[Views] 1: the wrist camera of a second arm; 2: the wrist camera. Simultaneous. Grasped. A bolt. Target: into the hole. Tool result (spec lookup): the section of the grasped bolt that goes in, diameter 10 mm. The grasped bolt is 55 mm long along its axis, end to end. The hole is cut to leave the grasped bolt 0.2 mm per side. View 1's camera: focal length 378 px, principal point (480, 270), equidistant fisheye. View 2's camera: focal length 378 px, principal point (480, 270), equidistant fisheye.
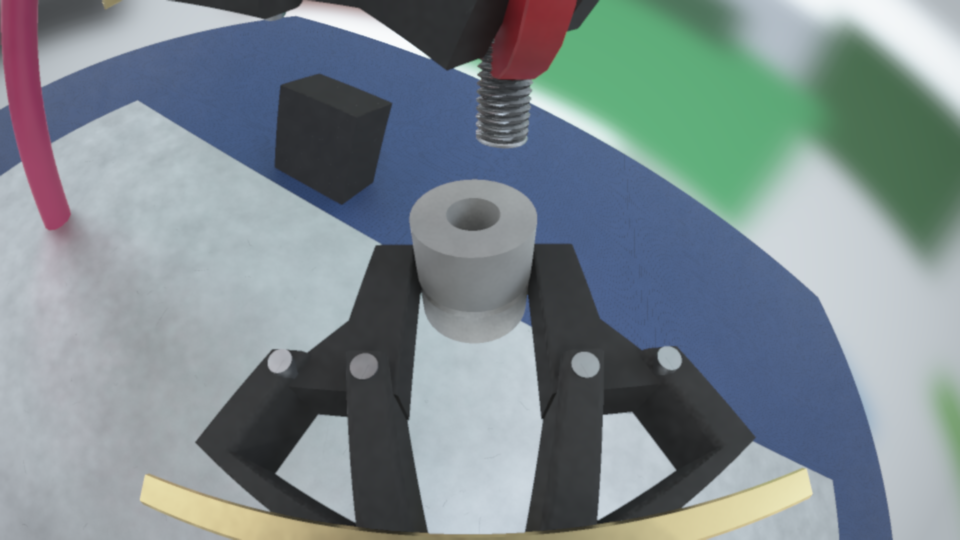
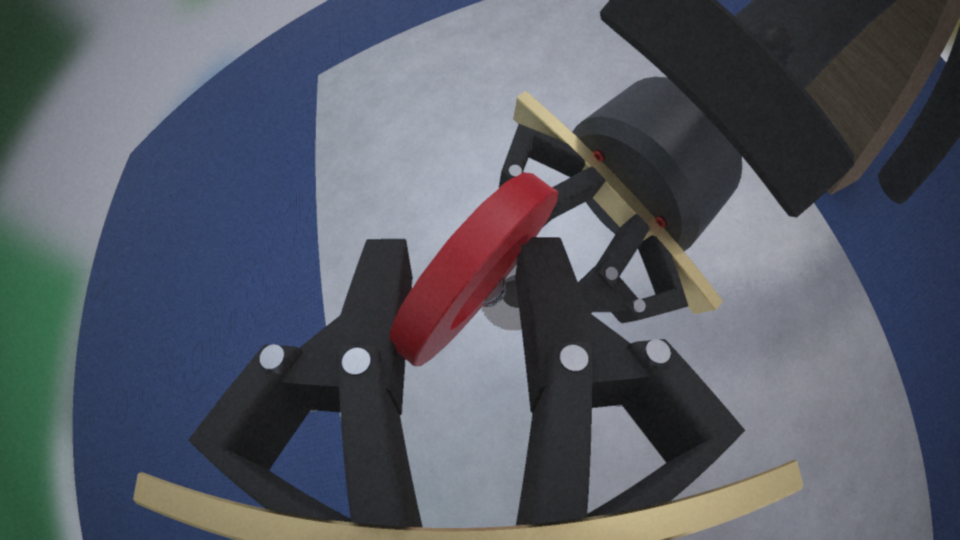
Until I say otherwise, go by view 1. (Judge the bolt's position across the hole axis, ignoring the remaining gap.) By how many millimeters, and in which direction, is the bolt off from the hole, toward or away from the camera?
7.7 mm away from the camera
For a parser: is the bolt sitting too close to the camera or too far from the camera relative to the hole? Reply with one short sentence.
It is too far from the camera.
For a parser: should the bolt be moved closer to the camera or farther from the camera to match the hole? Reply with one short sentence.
It should be moved closer to the camera.
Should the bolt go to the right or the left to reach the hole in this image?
The left
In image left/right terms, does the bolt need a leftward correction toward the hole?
Yes
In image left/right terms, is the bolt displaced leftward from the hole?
No
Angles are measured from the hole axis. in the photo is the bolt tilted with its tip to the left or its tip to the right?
left
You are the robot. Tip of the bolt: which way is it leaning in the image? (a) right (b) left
b
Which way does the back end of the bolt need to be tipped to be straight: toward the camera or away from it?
The back end needs to be tipped toward the camera.
